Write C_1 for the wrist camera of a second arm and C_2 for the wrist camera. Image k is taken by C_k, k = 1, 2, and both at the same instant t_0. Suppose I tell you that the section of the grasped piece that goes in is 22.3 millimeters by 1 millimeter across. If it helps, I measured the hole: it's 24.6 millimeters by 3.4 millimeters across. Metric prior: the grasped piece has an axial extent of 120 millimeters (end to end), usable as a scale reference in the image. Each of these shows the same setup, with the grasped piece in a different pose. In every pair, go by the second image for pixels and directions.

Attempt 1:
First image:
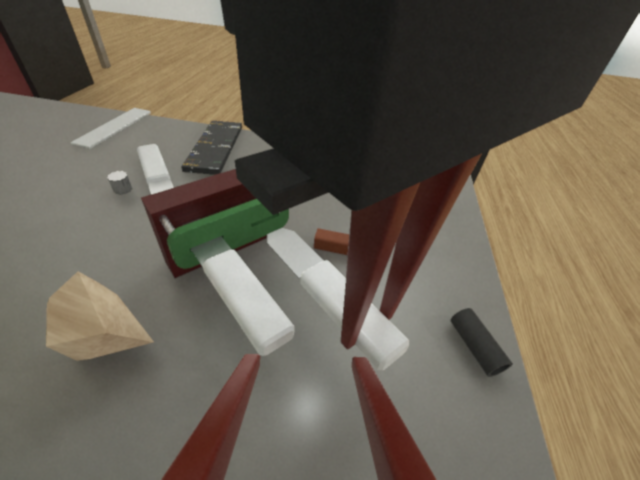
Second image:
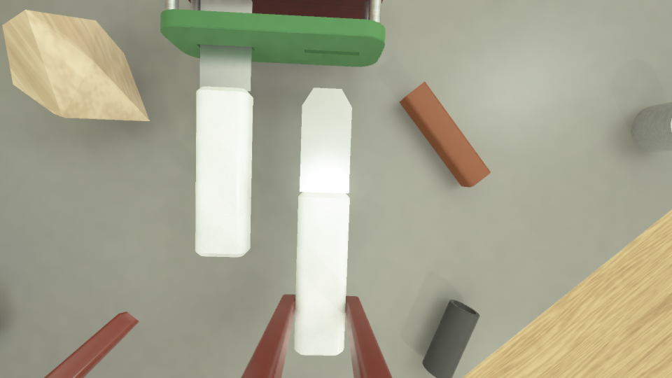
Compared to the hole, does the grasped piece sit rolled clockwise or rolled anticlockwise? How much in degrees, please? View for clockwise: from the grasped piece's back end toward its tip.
0 degrees
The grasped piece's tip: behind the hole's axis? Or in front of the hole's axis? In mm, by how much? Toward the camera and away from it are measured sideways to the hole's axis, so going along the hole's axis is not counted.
In front, 1.2 mm
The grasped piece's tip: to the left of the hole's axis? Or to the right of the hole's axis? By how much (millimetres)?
Left, 1.5 mm
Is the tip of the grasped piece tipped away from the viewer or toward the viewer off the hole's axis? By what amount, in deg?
0 degrees
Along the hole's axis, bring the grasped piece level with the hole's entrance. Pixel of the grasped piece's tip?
(329, 51)

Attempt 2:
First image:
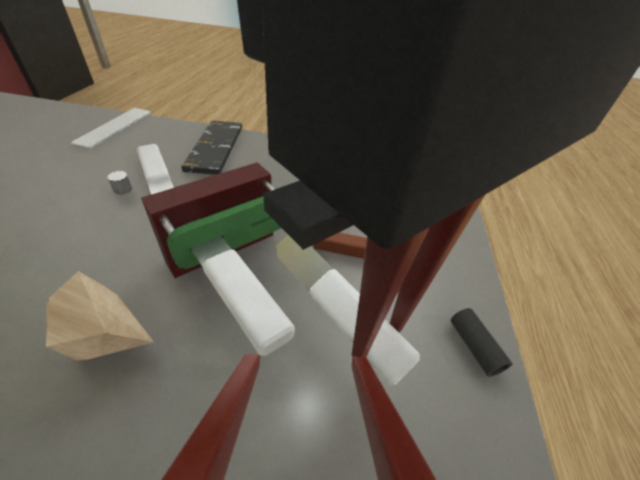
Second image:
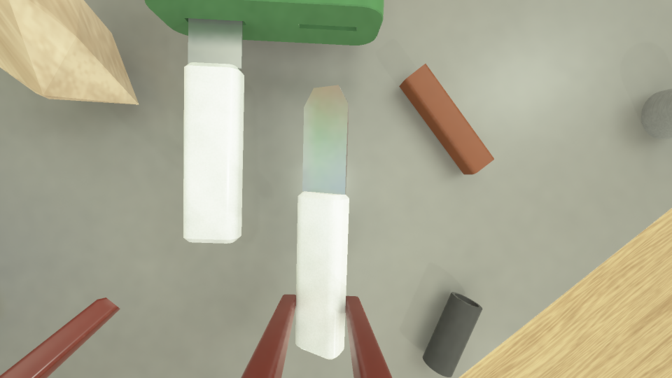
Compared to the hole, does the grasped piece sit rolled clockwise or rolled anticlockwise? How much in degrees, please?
Anticlockwise, 30 degrees
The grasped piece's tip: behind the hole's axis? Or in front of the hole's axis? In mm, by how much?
Behind, 1.9 mm
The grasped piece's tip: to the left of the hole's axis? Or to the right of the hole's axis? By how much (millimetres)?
Right, 0.1 mm
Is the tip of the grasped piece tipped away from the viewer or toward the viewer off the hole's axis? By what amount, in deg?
Toward, 2 degrees
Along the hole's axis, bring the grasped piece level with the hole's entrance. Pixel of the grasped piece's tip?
(328, 29)

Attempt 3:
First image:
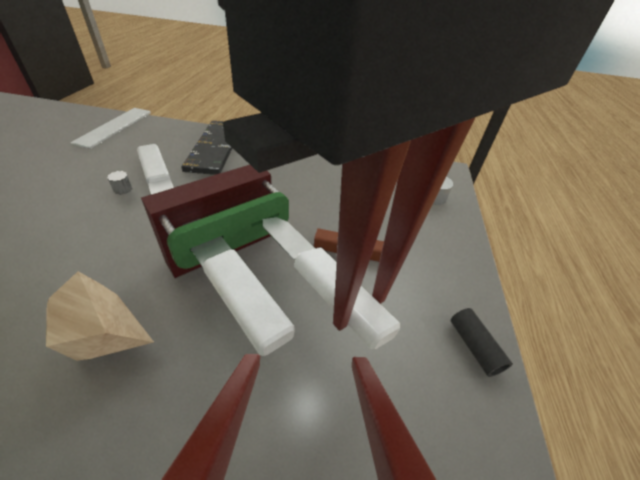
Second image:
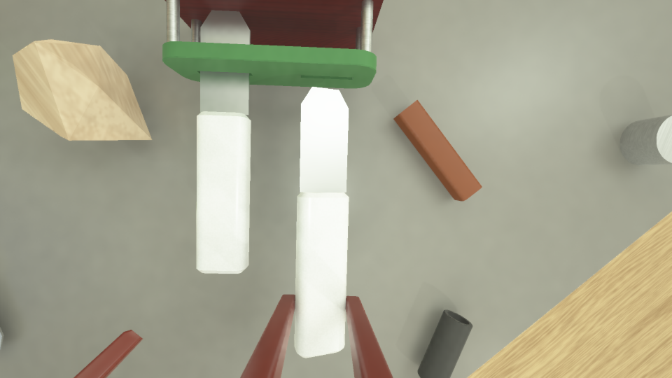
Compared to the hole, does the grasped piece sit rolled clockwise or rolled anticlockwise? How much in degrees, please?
Clockwise, 18 degrees
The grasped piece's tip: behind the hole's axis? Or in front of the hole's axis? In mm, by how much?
In front, 6.3 mm
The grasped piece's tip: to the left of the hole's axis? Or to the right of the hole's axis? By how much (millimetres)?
Left, 0.3 mm
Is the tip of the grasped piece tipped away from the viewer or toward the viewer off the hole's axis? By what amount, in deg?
0 degrees
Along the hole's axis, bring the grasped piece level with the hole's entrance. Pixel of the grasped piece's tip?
(326, 72)

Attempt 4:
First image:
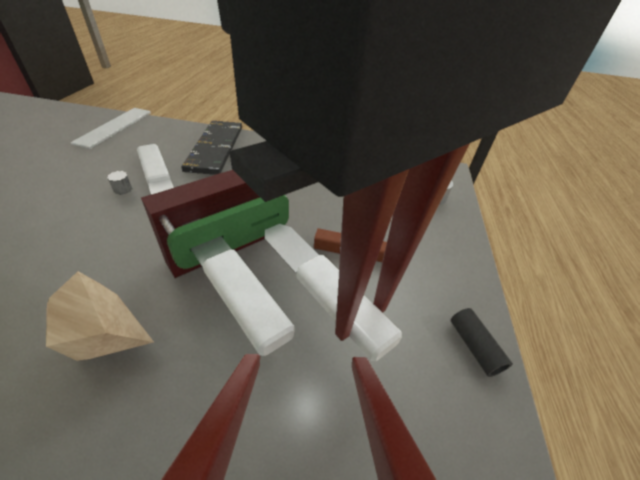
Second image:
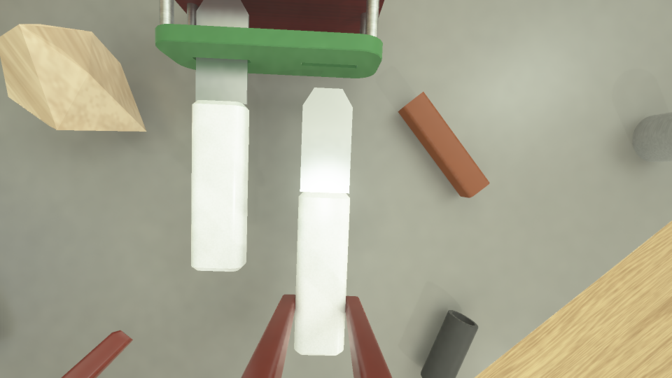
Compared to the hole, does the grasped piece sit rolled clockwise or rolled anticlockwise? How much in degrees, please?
0 degrees
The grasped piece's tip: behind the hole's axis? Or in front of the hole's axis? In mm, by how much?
0.0 mm
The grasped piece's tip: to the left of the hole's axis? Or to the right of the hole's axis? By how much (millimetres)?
0.0 mm
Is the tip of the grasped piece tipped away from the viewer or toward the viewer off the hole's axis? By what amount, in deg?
0 degrees
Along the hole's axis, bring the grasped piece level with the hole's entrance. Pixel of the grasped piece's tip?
(329, 65)

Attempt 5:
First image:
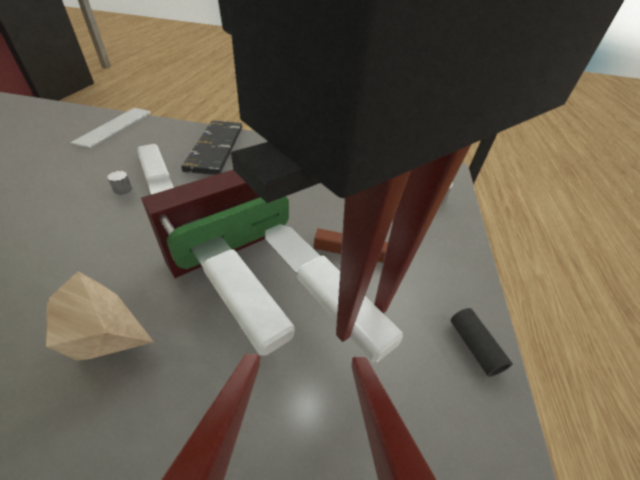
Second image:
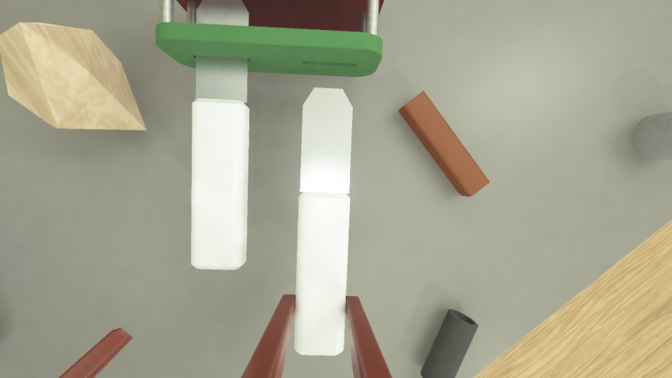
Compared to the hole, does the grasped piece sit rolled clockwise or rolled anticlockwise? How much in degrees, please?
0 degrees
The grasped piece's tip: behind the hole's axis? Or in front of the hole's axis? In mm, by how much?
In front, 0.1 mm
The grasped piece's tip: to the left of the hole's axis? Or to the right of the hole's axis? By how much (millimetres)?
0.0 mm
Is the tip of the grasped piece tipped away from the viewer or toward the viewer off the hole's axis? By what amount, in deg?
0 degrees
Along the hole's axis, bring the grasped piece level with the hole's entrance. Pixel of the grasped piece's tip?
(329, 63)
